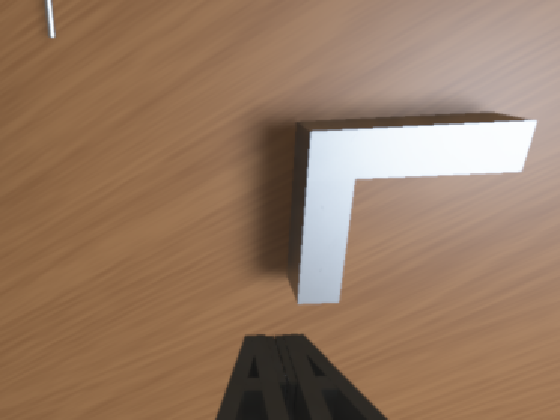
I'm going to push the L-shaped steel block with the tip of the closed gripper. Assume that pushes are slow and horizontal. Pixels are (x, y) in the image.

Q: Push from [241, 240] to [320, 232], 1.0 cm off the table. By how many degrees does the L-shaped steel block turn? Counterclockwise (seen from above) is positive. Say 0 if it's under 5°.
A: 16
